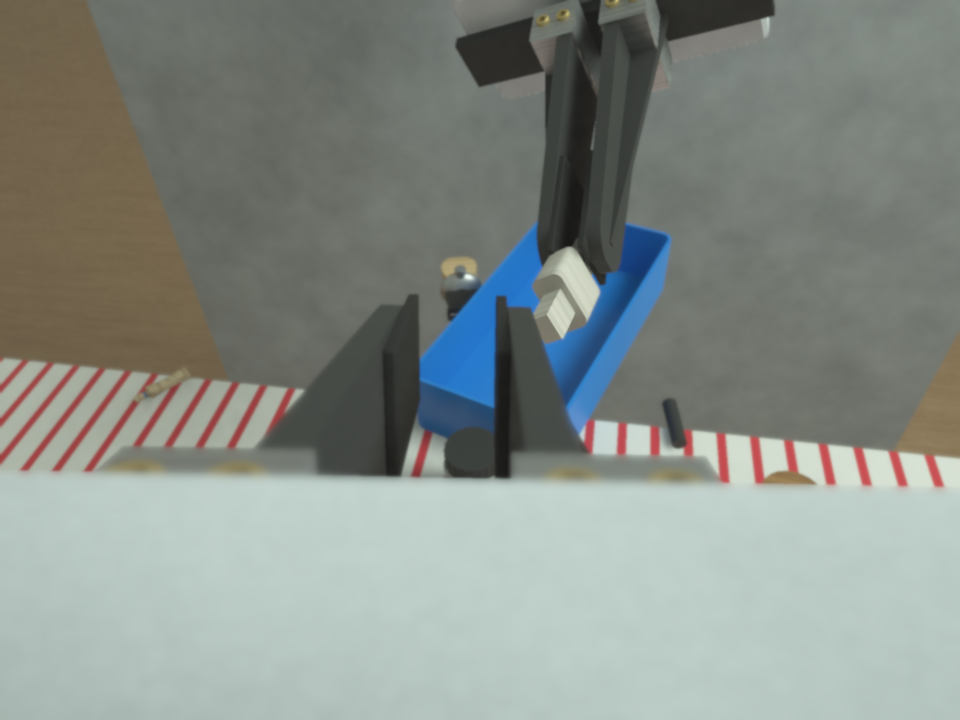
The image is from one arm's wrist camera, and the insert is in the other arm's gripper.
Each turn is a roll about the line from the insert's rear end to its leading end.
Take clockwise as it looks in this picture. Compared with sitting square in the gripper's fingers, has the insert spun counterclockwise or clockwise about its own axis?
Counterclockwise
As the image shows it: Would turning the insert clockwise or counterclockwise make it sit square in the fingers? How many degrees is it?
16 deg clockwise
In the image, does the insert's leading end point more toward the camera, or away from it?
Toward
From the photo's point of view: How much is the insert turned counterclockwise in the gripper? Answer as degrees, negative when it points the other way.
16
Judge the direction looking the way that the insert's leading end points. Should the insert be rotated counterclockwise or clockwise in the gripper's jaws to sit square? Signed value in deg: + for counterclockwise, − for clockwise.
16
